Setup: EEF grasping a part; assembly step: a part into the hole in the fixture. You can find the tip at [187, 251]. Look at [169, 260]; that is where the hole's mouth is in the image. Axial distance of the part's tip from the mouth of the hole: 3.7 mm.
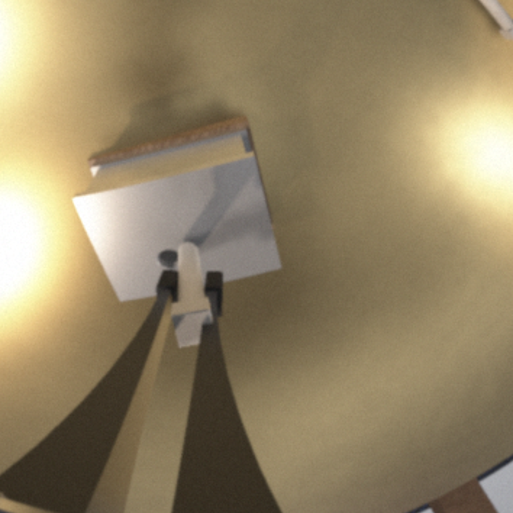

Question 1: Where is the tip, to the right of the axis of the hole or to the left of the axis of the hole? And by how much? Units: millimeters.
right, 8.7 mm
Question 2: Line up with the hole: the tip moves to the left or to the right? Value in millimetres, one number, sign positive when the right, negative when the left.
-8.7
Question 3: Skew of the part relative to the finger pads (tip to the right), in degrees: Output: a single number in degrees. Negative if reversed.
-7
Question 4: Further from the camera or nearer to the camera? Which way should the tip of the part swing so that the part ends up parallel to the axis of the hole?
nearer
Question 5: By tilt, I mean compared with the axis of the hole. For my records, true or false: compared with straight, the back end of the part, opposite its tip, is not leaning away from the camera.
True
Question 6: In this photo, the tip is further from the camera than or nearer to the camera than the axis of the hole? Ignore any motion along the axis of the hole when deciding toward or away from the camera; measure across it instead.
nearer
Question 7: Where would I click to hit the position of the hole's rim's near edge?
[170, 250]
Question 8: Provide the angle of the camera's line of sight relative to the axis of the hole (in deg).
36°
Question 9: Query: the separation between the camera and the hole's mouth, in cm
22.1 cm
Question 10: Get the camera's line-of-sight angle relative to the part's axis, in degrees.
18°
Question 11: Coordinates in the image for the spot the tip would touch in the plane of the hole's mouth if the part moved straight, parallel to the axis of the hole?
[188, 246]
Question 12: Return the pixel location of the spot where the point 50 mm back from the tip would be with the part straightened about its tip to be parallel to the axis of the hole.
[185, 321]
